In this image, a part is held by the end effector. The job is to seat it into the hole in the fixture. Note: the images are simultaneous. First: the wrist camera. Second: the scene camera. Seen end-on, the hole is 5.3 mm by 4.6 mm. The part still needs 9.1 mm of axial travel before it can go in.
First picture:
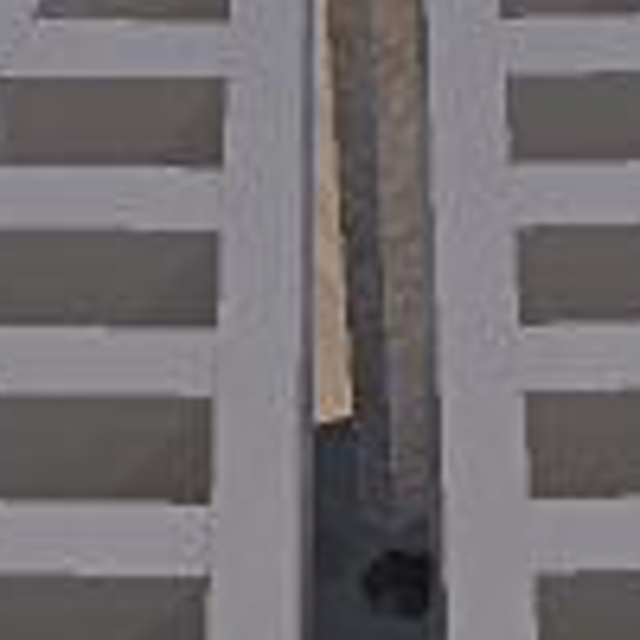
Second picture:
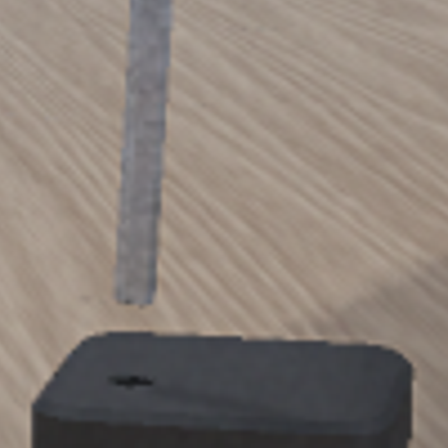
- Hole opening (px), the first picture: (402, 580)
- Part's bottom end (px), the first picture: (394, 501)
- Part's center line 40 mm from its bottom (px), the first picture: (377, 137)
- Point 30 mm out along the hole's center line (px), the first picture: (403, 315)
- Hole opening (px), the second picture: (131, 380)
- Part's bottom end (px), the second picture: (134, 302)
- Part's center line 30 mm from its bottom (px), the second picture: (149, 34)
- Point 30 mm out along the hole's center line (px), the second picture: (133, 116)
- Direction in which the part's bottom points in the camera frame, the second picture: [-0.04, 0.99, 0.16]
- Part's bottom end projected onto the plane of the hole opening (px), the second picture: (133, 381)
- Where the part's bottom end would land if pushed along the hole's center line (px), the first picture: (394, 573)
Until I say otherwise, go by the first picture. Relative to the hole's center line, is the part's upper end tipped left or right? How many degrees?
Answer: Left, 1.1°
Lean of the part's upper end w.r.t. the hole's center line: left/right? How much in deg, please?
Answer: Left, 1.1°
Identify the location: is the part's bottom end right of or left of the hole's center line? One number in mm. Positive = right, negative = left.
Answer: -0.5
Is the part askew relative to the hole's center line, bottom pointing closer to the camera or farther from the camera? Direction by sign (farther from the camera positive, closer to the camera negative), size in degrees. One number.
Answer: +4.0
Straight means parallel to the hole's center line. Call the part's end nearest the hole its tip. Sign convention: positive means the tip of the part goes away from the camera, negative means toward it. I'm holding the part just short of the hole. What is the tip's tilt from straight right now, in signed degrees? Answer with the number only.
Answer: 4.0
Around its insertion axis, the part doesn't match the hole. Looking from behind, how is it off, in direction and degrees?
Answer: Clockwise by 16.6°
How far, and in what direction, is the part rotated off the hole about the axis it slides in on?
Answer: 16.6 degrees clockwise
